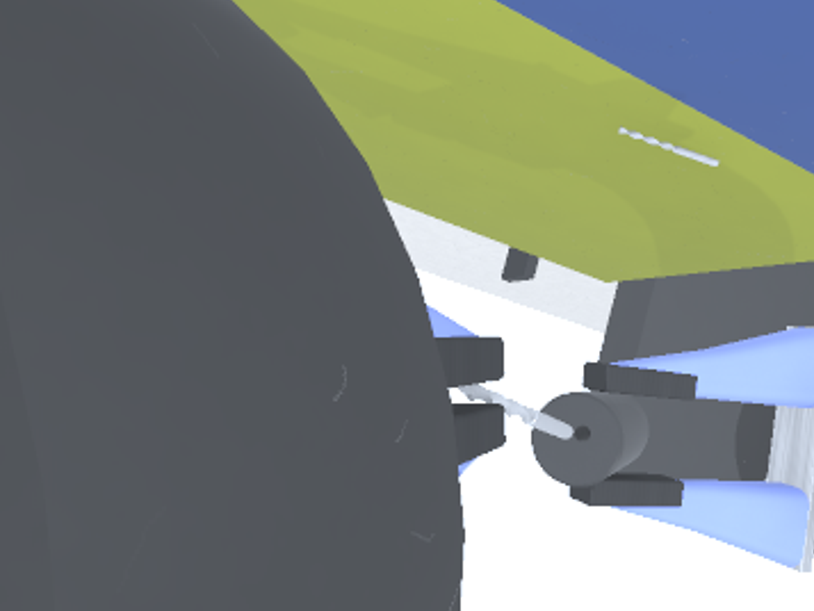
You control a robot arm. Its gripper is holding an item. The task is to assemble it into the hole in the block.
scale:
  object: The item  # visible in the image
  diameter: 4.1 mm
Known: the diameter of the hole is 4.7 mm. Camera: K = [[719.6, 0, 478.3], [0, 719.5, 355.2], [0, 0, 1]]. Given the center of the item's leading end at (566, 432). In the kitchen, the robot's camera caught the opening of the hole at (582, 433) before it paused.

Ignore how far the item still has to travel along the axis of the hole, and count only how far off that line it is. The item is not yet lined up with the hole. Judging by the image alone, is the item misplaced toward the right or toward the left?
Toward the left
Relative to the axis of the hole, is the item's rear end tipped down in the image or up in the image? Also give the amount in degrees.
up, 11 deg
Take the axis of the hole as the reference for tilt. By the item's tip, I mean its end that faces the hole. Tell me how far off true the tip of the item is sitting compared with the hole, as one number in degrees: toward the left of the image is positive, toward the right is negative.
-3°
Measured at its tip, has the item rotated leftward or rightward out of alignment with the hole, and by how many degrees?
Rightward, 3°
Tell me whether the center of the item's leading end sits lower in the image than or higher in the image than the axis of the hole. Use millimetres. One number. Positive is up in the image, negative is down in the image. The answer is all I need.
1.2
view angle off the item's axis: 19 deg
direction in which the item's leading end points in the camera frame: [0.41, 0.22, 0.88]
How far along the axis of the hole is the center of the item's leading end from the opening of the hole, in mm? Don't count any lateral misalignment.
Unclear from nearly end-on: about 0 to 14 mm. A side view would settle it.
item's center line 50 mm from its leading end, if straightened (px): (504, 449)
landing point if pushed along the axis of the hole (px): (576, 429)
